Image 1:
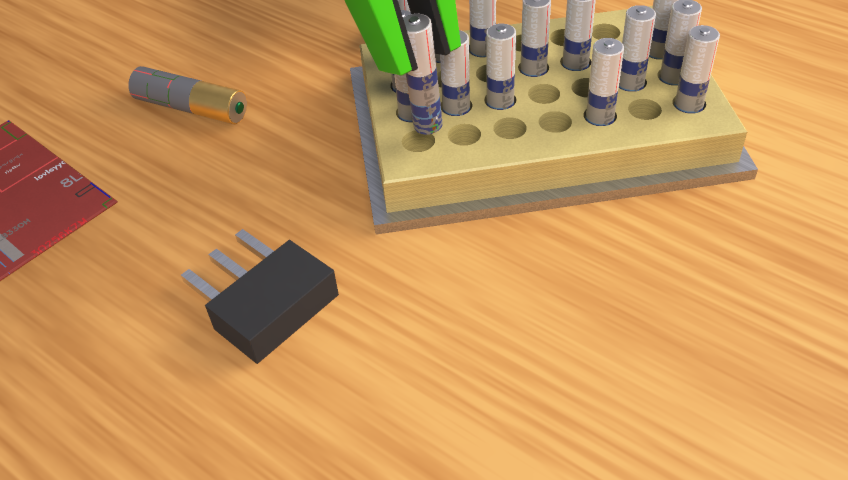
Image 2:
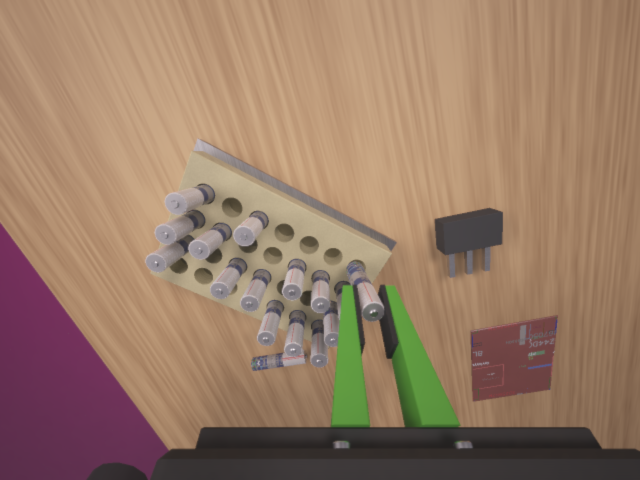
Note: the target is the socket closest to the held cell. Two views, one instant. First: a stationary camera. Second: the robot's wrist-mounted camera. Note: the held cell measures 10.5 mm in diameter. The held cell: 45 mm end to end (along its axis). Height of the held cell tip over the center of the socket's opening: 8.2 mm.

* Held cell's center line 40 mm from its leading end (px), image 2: [371, 307]
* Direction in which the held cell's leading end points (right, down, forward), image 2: [-0.06, -0.32, 0.94]
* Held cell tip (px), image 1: [428, 125]
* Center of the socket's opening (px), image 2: [356, 268]
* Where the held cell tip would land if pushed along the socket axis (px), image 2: [352, 263]
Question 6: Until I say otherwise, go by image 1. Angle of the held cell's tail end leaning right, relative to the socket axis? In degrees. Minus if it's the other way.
-3
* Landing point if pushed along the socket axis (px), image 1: [429, 142]
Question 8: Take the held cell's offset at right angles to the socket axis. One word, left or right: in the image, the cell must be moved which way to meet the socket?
left
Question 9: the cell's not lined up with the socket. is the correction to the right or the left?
to the left
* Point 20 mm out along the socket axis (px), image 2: [361, 283]
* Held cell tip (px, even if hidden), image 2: [354, 269]
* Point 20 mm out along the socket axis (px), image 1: [415, 97]
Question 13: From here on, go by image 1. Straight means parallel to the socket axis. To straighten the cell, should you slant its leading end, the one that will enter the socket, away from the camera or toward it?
toward
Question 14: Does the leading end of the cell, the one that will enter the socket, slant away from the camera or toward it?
away
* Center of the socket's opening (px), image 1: [418, 140]
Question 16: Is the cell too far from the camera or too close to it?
Too close to the camera, by 1.3 mm.
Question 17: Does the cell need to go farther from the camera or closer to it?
Farther from the camera, by 1.3 mm.
